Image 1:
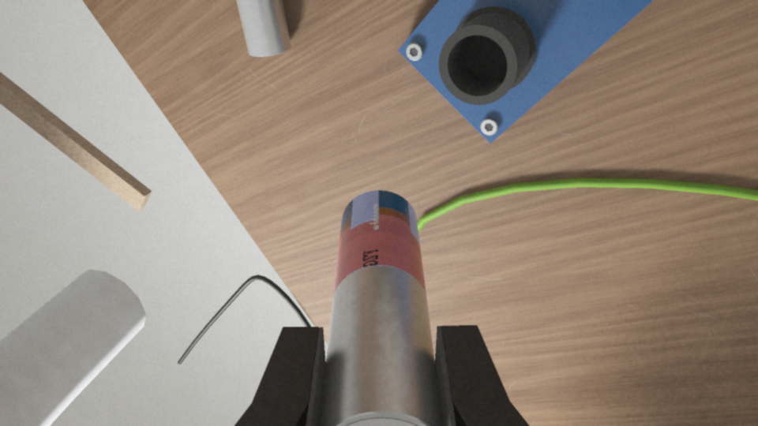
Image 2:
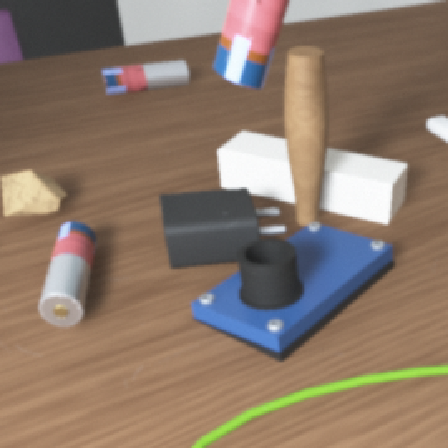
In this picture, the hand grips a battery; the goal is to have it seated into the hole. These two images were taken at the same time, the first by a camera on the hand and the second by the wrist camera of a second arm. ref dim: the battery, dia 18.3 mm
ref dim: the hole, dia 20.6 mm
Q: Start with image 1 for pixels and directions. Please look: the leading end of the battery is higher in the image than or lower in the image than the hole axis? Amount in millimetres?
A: 17 mm lower
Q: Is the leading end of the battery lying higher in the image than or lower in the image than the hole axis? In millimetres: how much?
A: 17 mm lower
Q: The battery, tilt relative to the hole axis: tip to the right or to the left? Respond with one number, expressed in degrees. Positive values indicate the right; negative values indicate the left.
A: -24
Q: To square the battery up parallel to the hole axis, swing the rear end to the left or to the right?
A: left
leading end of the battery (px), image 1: (379, 222)
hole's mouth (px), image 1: (476, 66)
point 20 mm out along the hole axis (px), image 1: (459, 84)
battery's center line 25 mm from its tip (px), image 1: (379, 285)
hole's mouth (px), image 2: (266, 252)
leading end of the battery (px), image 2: (238, 77)
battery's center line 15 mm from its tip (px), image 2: (250, 33)
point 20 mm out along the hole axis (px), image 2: (261, 211)
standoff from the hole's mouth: 79 mm
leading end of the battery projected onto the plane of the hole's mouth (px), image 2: (264, 271)
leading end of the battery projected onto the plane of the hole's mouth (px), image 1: (470, 113)
